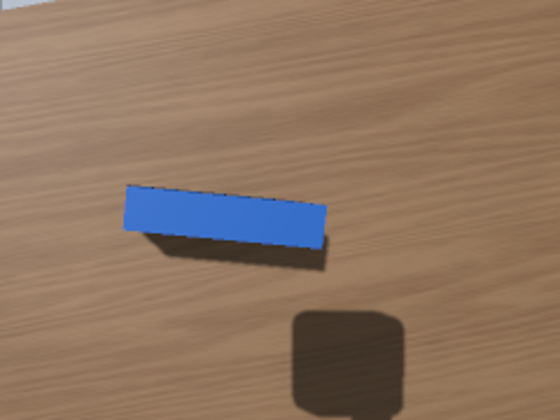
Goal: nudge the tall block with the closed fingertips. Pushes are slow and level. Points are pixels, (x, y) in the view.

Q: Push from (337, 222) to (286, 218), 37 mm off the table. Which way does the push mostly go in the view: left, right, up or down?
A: left

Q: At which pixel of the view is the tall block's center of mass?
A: (211, 212)

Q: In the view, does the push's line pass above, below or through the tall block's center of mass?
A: Through it

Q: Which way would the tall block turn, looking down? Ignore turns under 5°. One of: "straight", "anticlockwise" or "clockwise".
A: straight
